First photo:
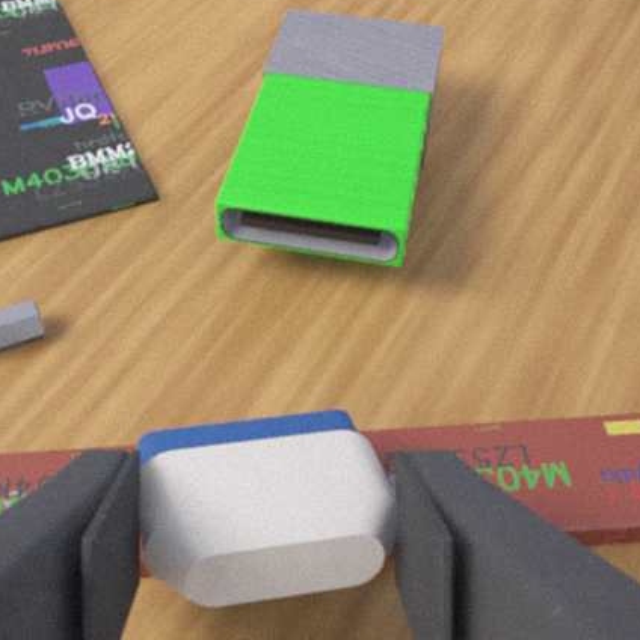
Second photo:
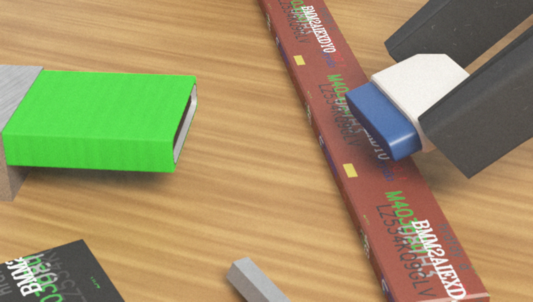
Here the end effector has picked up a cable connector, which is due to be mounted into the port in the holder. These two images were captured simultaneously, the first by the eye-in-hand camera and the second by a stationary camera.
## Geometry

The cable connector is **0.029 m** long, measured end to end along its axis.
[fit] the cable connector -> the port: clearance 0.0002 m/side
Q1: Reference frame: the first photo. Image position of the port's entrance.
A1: (308, 234)

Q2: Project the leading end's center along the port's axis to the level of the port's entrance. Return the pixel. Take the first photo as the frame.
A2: (305, 229)

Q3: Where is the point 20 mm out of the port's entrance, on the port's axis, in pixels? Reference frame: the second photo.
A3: (258, 125)

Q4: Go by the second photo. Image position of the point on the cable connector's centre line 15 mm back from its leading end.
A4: (418, 103)

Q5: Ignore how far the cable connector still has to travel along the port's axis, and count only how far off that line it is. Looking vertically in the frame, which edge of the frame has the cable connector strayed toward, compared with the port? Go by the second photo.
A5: The top edge

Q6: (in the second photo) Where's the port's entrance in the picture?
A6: (185, 122)

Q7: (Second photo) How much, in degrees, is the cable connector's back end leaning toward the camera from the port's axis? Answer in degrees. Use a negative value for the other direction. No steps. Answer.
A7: -13

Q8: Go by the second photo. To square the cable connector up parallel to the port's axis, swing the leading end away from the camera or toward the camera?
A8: away

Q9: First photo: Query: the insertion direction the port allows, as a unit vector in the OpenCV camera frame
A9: [0.22, -0.64, 0.74]

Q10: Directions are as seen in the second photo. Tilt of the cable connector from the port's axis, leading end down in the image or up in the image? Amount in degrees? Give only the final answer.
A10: 27° down

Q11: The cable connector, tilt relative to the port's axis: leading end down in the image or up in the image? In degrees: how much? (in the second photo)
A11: 27° down

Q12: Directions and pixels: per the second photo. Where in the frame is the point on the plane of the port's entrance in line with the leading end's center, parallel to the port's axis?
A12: (184, 119)

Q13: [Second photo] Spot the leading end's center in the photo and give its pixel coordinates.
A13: (368, 126)

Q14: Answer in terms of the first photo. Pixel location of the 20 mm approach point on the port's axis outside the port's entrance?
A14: (287, 309)

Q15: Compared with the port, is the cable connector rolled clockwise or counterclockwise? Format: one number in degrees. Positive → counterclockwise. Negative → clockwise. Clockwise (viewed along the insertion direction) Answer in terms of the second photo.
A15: 0

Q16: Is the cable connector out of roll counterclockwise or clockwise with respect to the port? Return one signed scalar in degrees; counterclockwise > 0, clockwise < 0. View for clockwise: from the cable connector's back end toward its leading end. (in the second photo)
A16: 0

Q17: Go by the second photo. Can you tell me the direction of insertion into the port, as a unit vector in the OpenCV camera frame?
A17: [-0.99, -0.04, 0.11]

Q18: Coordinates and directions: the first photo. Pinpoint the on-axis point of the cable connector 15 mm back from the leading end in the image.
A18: (265, 500)

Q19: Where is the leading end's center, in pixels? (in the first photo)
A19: (245, 438)

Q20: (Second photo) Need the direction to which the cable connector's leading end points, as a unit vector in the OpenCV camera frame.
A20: [-0.90, 0.42, -0.09]

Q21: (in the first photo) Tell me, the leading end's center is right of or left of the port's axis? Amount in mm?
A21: 0.8 mm left

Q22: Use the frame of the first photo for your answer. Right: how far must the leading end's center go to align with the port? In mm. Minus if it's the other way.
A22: +0.8

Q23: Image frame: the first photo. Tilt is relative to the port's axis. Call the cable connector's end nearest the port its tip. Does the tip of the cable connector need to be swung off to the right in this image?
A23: Yes.

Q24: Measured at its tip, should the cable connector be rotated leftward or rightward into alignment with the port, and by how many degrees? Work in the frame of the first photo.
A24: Rightward, 20°
